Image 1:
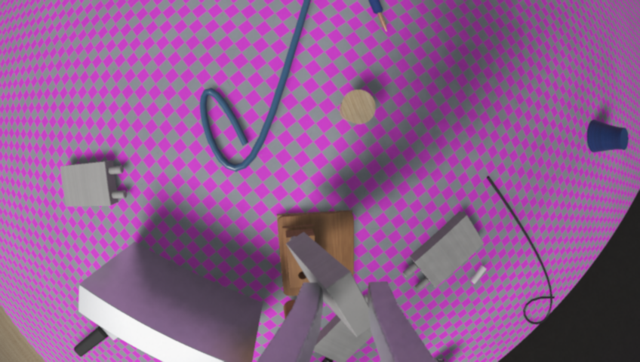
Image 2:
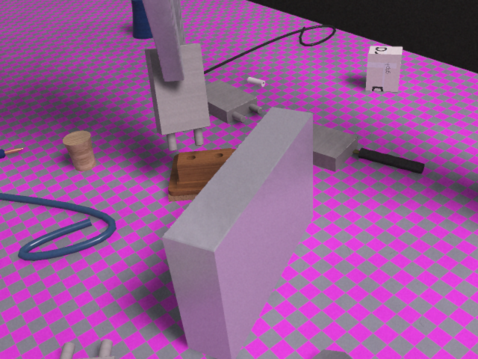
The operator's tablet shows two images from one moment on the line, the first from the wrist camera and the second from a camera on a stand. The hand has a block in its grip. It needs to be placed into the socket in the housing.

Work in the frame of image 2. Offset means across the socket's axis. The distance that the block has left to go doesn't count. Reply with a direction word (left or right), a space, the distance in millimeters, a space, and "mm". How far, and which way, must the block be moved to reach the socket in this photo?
right 12.2 mm
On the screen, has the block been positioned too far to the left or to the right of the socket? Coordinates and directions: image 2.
It has been positioned too far to the left.
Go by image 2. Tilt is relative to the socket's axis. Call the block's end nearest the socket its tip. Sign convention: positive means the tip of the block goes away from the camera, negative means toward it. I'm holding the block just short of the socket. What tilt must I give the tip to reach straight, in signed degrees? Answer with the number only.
14.6
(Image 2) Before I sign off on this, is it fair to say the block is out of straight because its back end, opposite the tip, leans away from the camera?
Yes
